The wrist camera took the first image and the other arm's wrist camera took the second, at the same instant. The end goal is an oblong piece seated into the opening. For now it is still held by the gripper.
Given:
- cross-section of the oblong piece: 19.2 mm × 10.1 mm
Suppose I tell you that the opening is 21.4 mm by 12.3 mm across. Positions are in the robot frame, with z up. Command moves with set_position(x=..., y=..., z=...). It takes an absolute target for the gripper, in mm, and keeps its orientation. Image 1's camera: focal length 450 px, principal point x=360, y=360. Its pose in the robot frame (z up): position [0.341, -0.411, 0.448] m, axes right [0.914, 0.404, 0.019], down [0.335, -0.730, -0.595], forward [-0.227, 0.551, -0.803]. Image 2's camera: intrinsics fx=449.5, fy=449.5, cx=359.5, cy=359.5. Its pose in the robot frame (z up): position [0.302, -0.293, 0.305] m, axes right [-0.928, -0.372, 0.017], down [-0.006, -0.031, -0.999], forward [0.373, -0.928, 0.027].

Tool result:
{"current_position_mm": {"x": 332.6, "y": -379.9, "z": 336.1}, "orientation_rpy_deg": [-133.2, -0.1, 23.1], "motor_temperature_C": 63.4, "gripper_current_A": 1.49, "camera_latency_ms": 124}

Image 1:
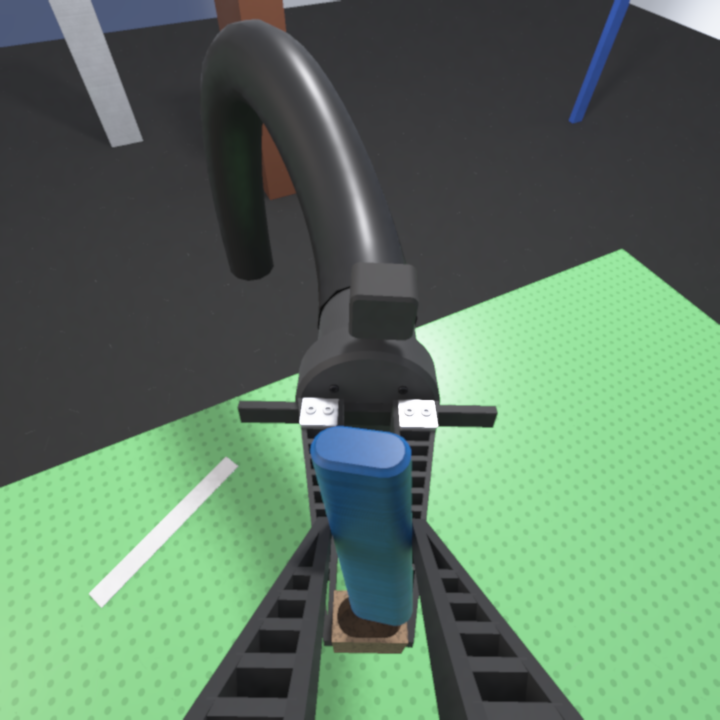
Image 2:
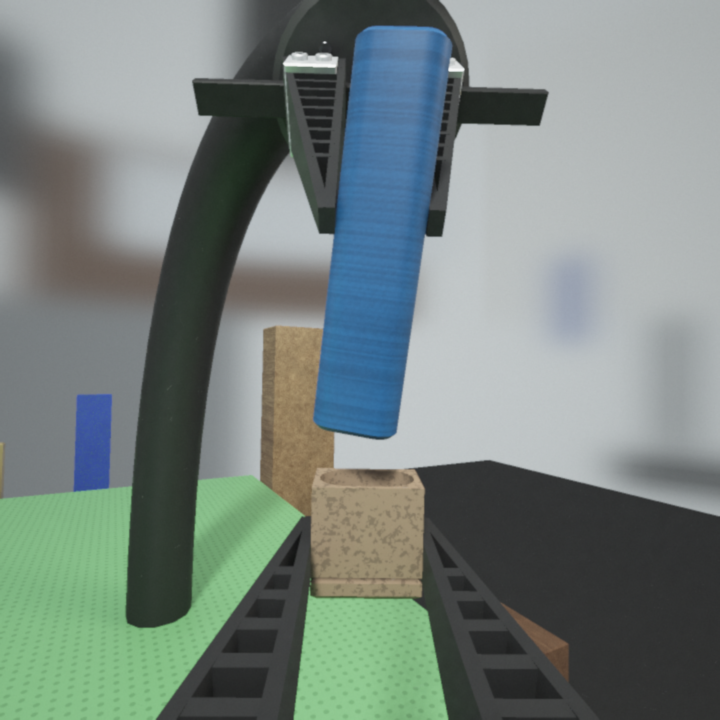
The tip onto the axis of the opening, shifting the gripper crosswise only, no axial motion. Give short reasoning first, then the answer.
Now at {"x": 332.6, "y": -379.9, "z": 336.1}
Move by {"x": -2.6, "y": -2.0, "z": 0.0}
x: 332.6 - 2.6 = 330.0
y: -379.9 - 2.0 = -381.9
z: 336.1 + 0.0 = 336.1
Final answer: set_position(x=330.0, y=-381.9, z=336.1)

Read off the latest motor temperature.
63.4 C

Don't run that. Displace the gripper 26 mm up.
set_position(x=332.6, y=-379.9, z=362.1)
